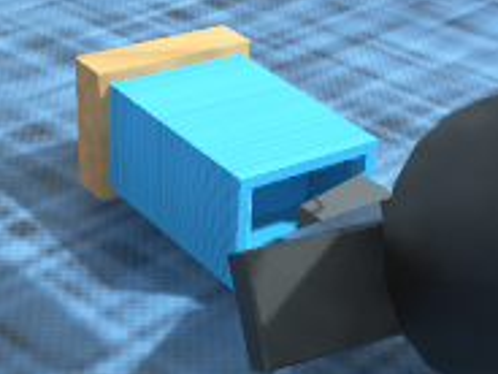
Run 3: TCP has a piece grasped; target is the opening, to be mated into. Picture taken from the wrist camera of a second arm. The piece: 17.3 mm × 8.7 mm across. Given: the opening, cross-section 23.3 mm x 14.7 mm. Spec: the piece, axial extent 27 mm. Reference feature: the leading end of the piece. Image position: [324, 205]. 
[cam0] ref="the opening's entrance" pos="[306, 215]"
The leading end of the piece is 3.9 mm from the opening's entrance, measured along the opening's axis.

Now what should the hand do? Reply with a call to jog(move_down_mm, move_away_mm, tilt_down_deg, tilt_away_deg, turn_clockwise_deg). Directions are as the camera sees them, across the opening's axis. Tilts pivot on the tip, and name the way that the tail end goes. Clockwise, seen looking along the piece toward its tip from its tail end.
jog(3.3, 1.8, 1, -14, 1)
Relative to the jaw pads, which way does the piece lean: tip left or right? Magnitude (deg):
Hard to tell from this view: probably between 25.0° left and 14.0° right. A closer look or another angle would help.
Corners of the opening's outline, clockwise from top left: [258, 195], [357, 165], [348, 232], [253, 265]
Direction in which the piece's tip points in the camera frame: [-0.72, -0.57, 0.39]
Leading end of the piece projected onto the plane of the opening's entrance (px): [311, 196]
